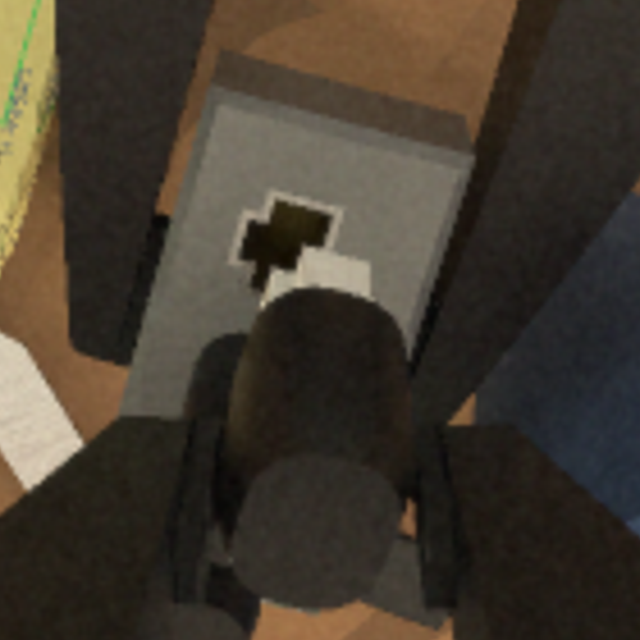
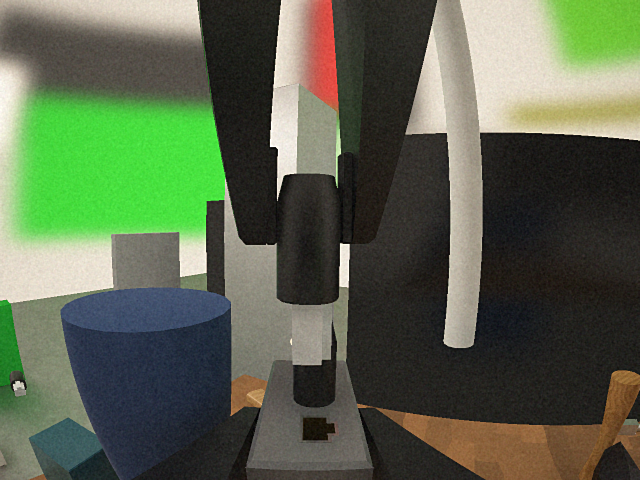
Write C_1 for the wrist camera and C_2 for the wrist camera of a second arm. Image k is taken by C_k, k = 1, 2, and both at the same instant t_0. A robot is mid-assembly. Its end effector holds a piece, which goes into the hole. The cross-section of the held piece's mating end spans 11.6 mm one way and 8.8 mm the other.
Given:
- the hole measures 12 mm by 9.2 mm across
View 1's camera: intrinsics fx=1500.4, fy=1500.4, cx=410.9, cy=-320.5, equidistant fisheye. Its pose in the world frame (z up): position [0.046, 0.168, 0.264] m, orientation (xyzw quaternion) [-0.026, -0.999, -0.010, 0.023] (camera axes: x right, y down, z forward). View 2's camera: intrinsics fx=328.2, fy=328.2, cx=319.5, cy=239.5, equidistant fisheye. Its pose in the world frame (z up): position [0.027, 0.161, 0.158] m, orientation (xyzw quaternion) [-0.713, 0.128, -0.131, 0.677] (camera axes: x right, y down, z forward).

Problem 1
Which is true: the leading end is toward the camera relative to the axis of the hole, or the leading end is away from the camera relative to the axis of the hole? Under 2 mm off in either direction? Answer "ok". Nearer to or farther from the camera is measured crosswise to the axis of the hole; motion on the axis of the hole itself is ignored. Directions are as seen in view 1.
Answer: Toward
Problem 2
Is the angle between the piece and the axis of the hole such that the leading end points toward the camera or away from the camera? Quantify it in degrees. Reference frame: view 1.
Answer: 0°
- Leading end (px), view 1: [319, 303]
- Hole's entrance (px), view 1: [290, 251]
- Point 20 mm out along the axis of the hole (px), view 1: [285, 324]
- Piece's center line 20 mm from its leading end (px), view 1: [317, 397]
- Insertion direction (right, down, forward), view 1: [-0.05, -0.02, 1.00]
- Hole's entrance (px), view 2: [315, 428]
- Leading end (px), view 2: [307, 355]
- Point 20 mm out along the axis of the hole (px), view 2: [315, 368]
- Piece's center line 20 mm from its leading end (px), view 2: [308, 275]
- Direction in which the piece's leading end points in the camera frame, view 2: [-0.01, 1.00, 0.05]
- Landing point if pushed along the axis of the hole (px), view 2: [307, 441]
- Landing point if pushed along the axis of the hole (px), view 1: [322, 209]
